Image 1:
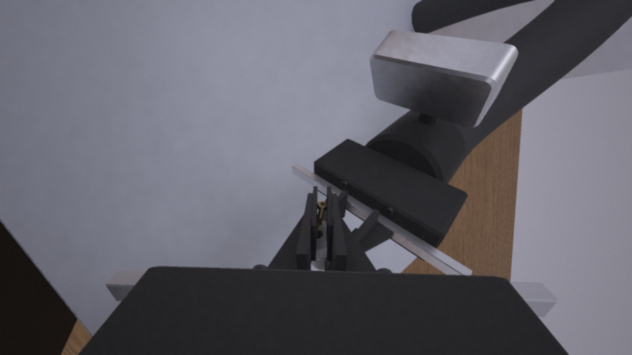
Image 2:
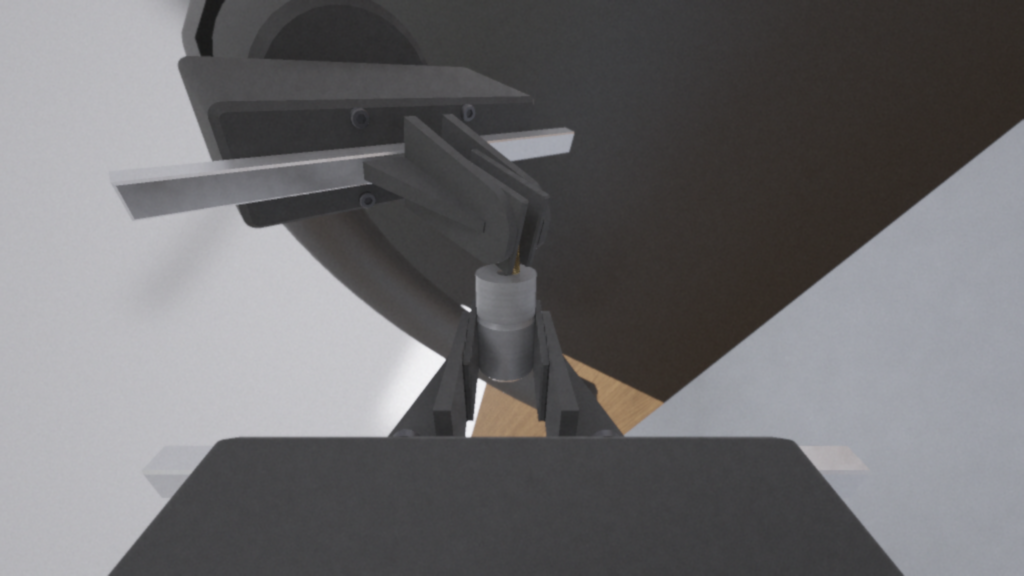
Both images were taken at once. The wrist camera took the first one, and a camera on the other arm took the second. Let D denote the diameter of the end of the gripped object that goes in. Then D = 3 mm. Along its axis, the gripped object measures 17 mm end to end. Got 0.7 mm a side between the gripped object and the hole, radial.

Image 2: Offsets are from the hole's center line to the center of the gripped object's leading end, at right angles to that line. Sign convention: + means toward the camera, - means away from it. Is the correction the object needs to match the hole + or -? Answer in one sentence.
The correction is -.

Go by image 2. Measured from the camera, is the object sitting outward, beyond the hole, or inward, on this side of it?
Inward

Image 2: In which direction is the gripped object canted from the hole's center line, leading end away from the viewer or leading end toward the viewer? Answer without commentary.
away

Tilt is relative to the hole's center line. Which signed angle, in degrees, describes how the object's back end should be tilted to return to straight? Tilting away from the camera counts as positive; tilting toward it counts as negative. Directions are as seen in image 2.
+15°
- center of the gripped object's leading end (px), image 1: [318, 227]
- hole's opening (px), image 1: [318, 234]
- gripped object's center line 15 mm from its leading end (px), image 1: [321, 207]
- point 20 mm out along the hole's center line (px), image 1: [314, 213]
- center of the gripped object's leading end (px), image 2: [514, 271]
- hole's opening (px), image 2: [506, 272]
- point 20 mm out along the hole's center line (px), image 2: [506, 197]
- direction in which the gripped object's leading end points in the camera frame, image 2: [0.05, 0.81, 0.58]
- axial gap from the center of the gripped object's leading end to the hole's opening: 1.1 mm
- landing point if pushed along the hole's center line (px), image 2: [514, 275]
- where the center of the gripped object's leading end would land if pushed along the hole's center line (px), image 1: [318, 228]
